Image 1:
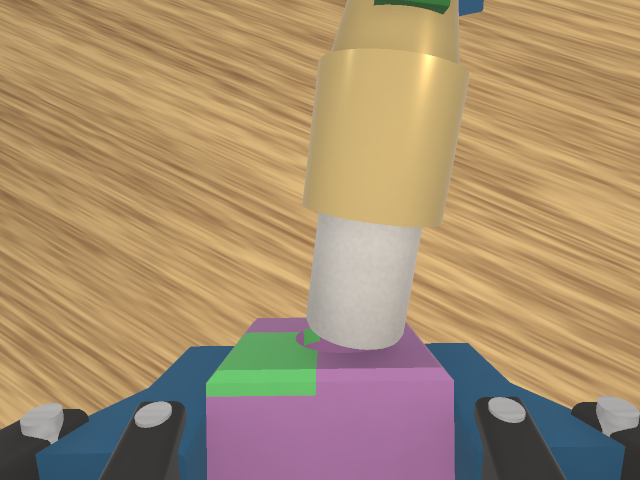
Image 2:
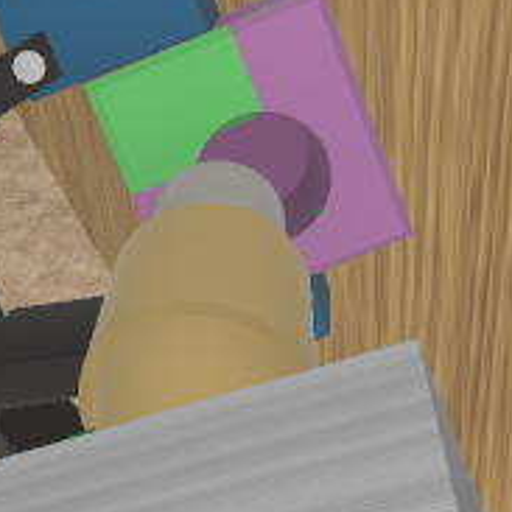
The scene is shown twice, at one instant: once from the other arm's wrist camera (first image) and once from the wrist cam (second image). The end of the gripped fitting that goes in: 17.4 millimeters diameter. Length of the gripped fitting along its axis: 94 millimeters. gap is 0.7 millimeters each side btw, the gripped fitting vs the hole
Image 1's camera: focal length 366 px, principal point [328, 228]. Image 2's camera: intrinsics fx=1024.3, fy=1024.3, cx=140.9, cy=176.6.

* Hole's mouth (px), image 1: [342, 336]
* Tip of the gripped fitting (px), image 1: [354, 325]
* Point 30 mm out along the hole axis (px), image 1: [341, 186]
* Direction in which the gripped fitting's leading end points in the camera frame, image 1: [-0.12, 0.97, 0.19]
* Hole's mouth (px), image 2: [263, 179]
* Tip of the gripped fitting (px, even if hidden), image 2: [219, 218]
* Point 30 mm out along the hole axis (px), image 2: [293, 234]
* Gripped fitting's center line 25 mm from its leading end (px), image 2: [208, 312]
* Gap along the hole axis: 4.3 mm
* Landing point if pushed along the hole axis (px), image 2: [217, 210]
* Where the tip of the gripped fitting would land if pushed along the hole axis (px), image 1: [354, 349]

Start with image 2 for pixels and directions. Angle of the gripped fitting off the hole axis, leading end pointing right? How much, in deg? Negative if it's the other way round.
7

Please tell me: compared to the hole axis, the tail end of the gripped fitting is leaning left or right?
Left

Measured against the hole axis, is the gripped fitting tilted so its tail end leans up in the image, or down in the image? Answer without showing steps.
Down

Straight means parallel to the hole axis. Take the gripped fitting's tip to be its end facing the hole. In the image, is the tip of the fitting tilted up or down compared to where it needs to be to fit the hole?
up

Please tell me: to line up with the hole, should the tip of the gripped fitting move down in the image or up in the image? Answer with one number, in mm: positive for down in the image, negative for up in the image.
-4.5

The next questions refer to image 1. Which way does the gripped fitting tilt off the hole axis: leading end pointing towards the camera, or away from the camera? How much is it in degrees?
10 deg away

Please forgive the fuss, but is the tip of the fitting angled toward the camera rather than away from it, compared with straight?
No

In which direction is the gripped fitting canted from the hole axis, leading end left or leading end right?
Left
